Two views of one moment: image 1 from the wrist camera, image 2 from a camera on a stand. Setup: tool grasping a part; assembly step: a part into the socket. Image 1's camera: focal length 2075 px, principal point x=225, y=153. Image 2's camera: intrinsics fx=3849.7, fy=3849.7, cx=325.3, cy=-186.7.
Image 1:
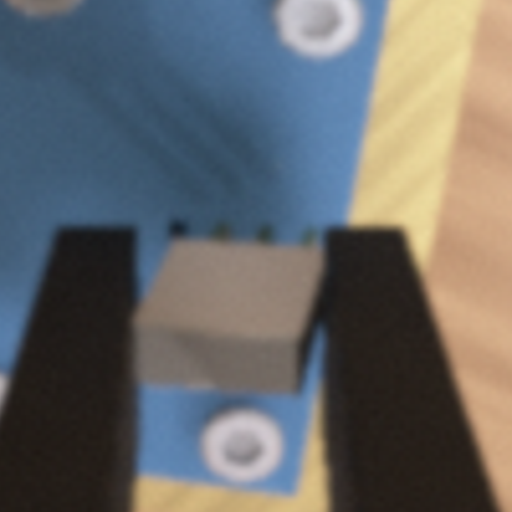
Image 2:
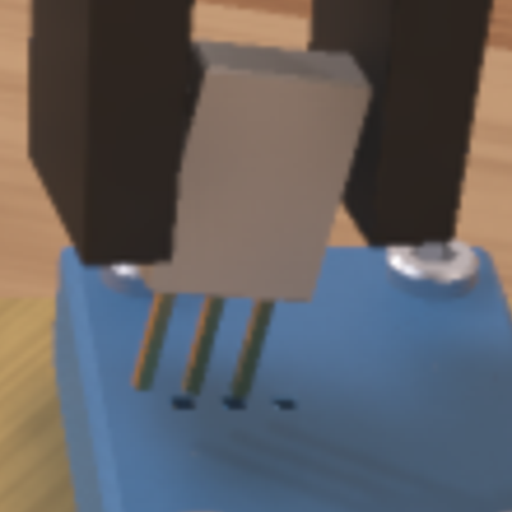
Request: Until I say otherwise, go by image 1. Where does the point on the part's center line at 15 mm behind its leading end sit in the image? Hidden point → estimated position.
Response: x=238, y=304
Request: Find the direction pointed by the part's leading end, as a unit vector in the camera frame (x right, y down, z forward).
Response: [0.16, -0.32, 0.94]
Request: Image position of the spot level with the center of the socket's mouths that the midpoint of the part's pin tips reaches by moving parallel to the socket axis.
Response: x=267, y=221
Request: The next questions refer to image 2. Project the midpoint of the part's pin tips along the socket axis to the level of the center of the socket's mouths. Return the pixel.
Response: x=187, y=415
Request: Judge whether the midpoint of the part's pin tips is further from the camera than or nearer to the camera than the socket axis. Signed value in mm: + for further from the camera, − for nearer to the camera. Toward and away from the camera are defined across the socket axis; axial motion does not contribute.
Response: -2
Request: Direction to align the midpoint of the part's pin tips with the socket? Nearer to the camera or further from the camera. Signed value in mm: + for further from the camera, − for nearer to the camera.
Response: 2
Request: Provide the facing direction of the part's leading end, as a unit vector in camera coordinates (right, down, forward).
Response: [-0.25, 0.91, 0.34]
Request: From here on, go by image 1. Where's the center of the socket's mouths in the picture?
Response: x=220, y=236
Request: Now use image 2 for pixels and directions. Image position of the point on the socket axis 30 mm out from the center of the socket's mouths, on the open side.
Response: x=272, y=0
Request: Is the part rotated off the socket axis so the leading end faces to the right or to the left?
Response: Left
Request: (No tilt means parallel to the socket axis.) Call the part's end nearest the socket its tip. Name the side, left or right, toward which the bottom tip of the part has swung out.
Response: left
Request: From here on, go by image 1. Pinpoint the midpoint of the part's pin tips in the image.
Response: x=267, y=231
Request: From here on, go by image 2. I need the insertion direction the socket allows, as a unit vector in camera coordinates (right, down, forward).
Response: [-0.09, 0.92, 0.38]
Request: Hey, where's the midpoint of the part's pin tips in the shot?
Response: x=190, y=390
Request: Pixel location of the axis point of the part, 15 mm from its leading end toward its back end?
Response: x=244, y=194
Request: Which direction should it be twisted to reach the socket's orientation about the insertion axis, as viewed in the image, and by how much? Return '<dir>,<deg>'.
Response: clockwise,8.8
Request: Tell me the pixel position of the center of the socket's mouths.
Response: x=235, y=401
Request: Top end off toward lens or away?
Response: away
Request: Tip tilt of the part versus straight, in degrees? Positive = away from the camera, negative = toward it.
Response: -1.7°
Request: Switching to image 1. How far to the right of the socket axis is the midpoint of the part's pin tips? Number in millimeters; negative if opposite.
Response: 4
